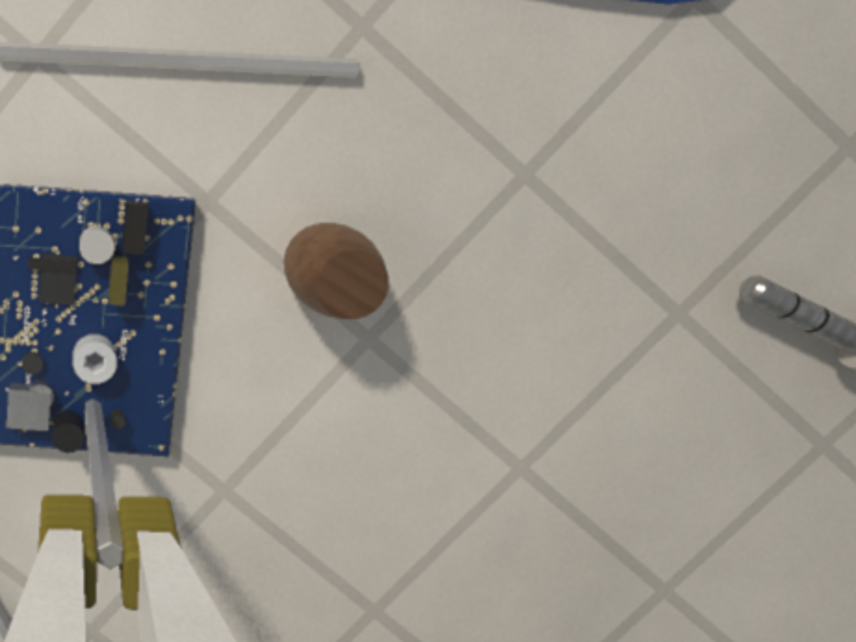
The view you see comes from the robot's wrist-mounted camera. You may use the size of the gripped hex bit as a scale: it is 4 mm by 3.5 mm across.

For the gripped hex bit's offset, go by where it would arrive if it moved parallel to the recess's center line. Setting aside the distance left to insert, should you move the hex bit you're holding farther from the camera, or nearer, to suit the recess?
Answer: Nearer
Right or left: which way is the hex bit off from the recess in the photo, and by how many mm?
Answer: Left, 1.2 mm
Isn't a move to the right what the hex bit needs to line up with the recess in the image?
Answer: Yes
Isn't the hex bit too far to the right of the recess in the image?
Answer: No
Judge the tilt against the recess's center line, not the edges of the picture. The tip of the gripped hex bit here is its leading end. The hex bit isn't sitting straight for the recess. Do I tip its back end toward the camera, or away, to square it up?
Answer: Away
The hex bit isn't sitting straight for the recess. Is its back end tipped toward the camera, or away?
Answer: Toward
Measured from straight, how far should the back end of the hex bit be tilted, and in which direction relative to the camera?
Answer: 7°, away from the camera
